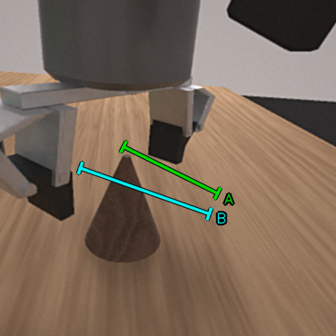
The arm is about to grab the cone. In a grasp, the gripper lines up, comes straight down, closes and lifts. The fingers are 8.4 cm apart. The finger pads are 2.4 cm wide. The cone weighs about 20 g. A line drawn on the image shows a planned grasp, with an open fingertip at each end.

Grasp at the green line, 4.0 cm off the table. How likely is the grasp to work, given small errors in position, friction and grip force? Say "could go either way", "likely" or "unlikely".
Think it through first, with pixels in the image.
Open fingertips: (123, 146) and (217, 193)
Way in: clear.
Between the pads: nothing. They close 1.2 cm to the side of it.
Answer: unlikely
